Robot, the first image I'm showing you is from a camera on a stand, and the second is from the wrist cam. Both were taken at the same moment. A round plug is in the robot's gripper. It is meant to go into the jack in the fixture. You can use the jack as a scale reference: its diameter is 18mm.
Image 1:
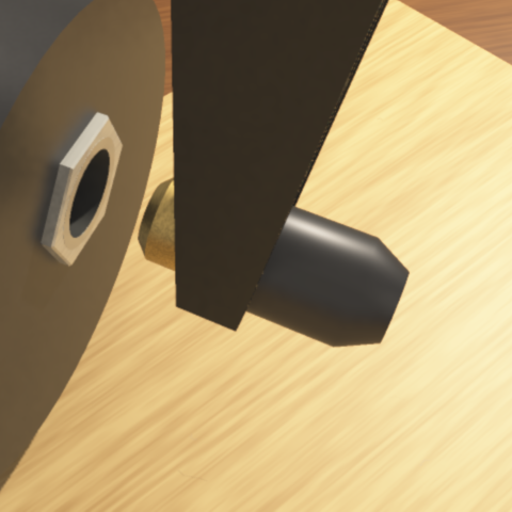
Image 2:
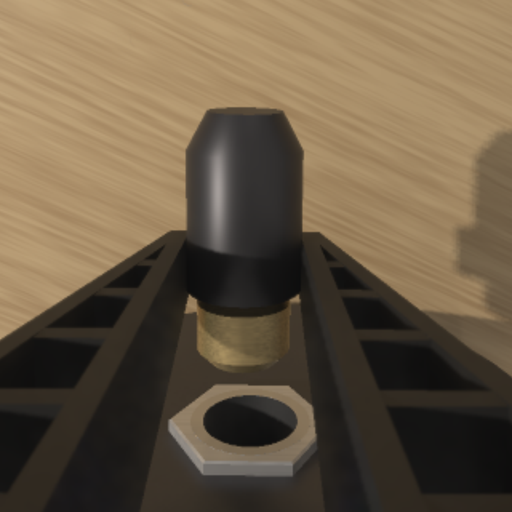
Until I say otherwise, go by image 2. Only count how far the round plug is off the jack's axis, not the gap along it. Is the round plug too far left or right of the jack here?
left

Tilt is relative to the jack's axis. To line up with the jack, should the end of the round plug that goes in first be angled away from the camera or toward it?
away

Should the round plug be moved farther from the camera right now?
No

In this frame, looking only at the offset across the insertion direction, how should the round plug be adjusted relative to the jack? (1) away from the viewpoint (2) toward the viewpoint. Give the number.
2
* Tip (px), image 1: [150, 212]
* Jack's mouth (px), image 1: [89, 193]
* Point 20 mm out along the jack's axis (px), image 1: [187, 228]
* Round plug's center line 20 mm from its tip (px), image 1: [251, 251]
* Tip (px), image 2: [243, 359]
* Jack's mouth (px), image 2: [250, 419]
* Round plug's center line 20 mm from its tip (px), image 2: [244, 255]
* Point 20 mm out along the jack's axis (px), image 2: [251, 321]
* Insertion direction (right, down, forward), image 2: [-0.02, 0.98, 0.21]
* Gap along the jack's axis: 12.1 mm
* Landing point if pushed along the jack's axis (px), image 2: [242, 417]
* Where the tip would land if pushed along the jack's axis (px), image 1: [93, 191]

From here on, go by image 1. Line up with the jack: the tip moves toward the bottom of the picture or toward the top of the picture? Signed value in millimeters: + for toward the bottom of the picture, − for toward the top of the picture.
0.5
